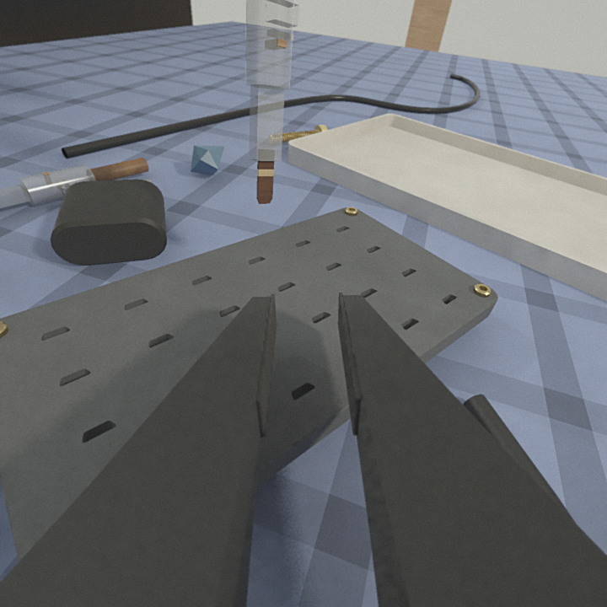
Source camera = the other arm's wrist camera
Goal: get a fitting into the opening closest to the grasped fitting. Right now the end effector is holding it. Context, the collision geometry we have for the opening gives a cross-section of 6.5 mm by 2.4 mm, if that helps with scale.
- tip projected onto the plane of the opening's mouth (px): (263, 252)
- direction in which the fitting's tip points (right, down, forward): [-0.08, 0.90, 0.42]
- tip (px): (263, 203)
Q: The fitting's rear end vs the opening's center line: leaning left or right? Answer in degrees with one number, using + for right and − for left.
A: 1.3
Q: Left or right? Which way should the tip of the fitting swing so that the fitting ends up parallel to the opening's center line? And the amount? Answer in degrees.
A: 1.3° right
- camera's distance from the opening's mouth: 12.9 cm
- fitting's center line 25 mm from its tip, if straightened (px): (264, 118)
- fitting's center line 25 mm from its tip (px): (266, 115)
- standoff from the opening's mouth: 19 mm
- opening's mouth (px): (256, 260)
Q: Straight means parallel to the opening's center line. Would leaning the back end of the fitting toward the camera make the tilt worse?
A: No
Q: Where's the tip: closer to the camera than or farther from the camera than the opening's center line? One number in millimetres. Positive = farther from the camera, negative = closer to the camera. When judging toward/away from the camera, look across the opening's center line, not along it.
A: 5
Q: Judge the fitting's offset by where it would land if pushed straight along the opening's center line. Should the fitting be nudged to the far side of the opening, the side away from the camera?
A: No
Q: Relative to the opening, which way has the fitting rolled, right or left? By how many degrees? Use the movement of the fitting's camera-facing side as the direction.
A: 0.7° left
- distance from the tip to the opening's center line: 5 mm
